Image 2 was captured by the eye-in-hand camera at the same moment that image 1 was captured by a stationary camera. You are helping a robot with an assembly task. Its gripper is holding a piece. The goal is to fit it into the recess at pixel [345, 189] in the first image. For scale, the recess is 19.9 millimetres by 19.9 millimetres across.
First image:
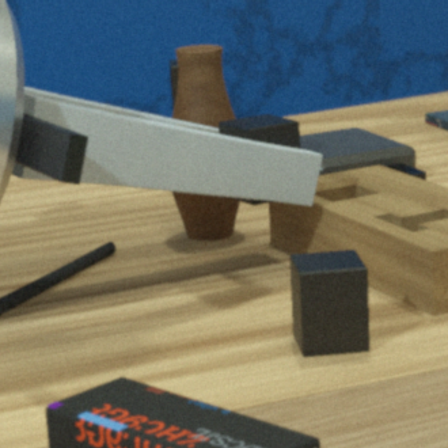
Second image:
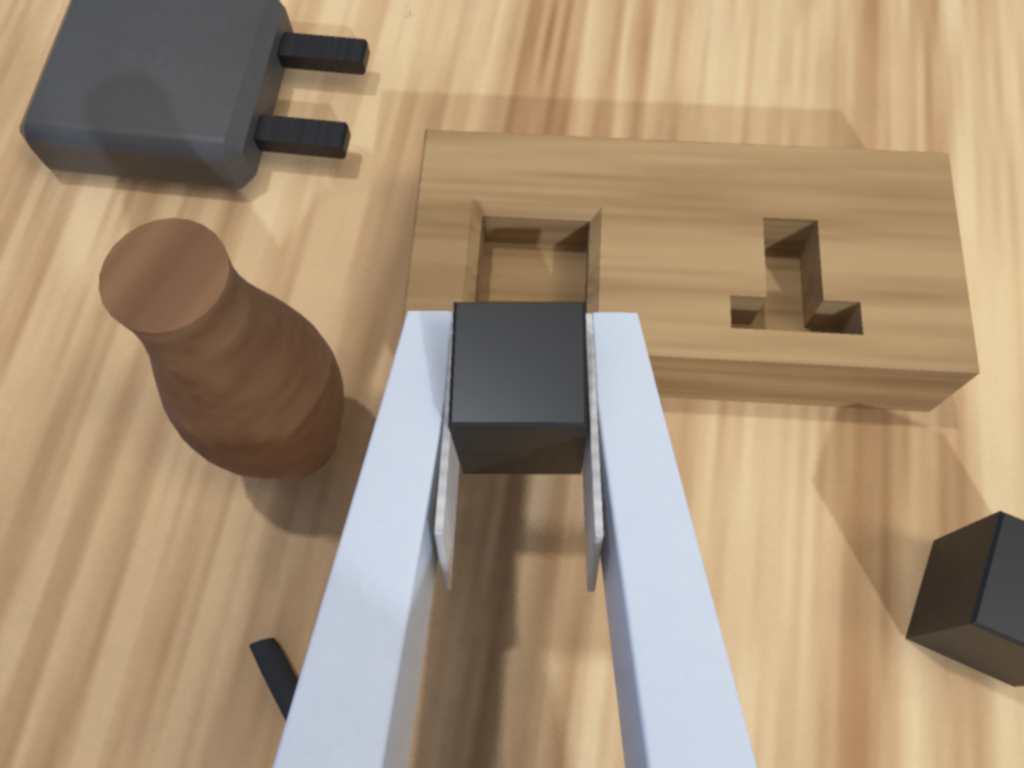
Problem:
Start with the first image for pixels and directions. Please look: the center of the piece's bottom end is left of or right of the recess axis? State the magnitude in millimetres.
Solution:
left, 27 mm
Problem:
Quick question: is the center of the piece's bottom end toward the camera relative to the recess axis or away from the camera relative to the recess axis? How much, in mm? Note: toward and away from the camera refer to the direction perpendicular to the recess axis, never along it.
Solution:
toward, 15 mm
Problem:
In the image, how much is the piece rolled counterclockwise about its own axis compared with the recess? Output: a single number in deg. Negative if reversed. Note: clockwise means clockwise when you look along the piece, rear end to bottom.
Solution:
3
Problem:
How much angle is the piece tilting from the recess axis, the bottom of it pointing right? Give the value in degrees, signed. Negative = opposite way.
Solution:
1
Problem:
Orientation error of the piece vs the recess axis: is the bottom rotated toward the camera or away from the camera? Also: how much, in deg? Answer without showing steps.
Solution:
toward, 1 deg
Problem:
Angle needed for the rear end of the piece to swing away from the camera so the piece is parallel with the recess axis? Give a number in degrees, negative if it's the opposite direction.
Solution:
-1
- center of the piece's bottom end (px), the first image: (262,196)
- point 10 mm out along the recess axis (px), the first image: (344,159)
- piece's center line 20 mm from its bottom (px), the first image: (259,134)
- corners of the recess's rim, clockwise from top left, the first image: (303,188), (355,178), (387,190), (334,200)
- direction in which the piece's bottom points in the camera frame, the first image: [0.06, 0.94, 0.33]
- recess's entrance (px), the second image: (533,260)
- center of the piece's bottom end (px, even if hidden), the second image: (523,419)
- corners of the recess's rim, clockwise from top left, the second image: (481,209), (590,215), (587,313), (472,307)
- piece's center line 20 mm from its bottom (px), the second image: (519,373)
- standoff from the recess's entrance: 3 mm
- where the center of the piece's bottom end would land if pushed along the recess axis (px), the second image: (523,424)
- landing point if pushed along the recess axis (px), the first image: (263,204)
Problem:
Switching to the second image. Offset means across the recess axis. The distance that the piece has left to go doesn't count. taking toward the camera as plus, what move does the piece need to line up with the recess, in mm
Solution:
-31 mm
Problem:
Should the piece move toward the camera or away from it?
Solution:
away
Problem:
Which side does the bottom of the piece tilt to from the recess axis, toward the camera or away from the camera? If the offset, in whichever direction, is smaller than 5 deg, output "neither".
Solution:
neither
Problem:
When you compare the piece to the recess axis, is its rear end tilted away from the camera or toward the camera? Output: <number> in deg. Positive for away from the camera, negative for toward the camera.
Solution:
0
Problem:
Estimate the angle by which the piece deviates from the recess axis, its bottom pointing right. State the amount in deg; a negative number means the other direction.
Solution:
1
